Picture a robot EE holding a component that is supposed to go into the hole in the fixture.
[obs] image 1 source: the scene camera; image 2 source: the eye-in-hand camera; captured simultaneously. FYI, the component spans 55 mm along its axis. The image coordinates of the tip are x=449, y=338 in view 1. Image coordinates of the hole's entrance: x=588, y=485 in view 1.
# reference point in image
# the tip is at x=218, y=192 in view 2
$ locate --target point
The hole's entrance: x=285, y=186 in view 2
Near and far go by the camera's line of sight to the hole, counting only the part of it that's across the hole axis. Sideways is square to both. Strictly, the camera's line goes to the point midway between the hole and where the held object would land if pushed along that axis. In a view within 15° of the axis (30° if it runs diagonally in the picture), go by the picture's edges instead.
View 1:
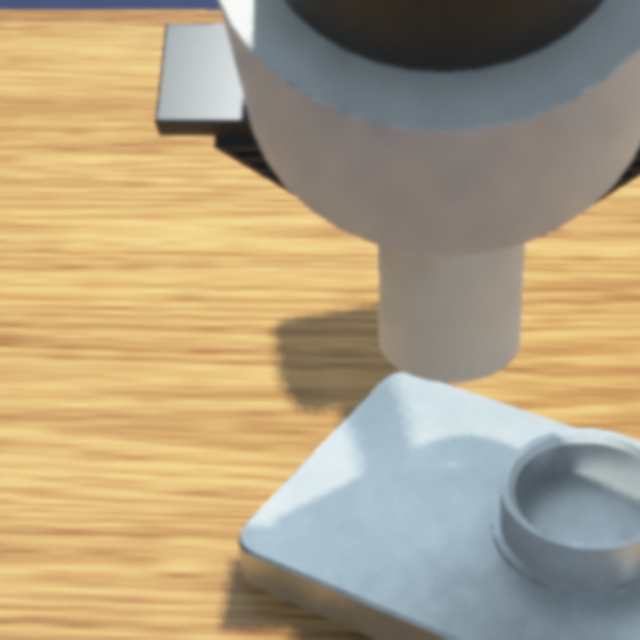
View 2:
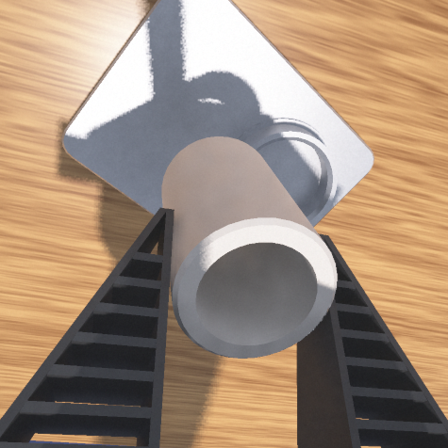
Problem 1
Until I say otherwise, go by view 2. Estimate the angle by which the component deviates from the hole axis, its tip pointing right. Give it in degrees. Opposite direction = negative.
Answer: -1
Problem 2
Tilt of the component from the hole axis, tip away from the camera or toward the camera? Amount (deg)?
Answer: toward, 1°
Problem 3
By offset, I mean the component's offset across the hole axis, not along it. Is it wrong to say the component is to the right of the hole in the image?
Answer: Yes
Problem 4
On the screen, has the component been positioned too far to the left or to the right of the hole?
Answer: It has been positioned too far to the left.
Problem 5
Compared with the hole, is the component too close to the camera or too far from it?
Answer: Too close
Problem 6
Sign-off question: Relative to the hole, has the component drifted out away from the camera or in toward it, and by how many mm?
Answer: In toward the camera, 25.9 mm
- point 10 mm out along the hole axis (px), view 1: x=590, y=453
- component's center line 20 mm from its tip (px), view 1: x=451, y=266
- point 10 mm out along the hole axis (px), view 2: x=291, y=195
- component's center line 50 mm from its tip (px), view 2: x=252, y=283
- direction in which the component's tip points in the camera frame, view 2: [-0.18, -0.51, 0.84]
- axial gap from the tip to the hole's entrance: 38.5 mm
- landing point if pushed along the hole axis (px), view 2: x=206, y=154
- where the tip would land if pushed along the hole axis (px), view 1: x=451, y=468
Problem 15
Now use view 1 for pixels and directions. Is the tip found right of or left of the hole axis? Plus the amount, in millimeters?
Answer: left, 32.9 mm
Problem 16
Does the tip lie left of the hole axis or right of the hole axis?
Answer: left
